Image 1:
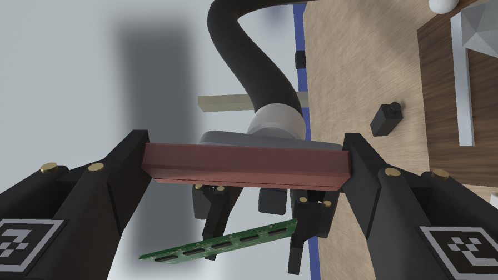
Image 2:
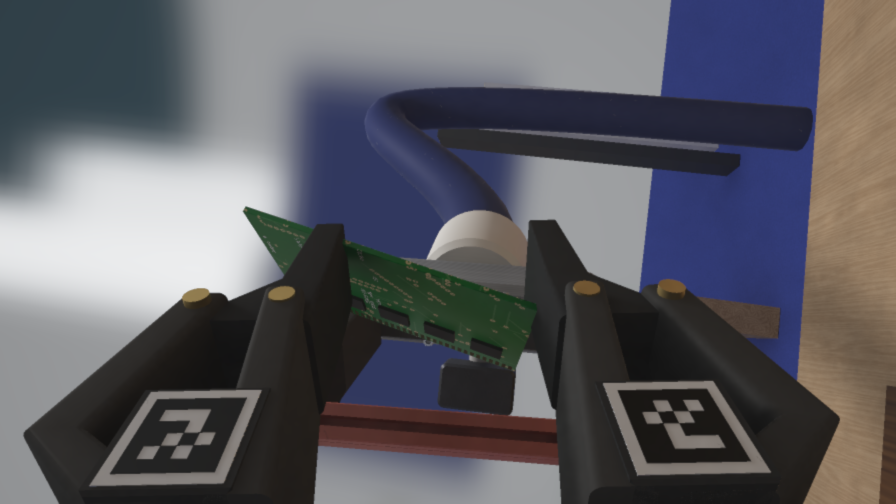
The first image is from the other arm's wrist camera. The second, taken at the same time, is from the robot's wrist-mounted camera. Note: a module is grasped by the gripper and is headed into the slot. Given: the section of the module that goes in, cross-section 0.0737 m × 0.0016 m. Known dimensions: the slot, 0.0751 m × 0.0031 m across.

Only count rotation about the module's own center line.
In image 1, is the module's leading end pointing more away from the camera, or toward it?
toward
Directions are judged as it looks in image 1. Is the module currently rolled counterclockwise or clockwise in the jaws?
counterclockwise
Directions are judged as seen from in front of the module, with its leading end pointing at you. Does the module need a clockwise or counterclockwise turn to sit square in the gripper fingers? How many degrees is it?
clockwise, 21°
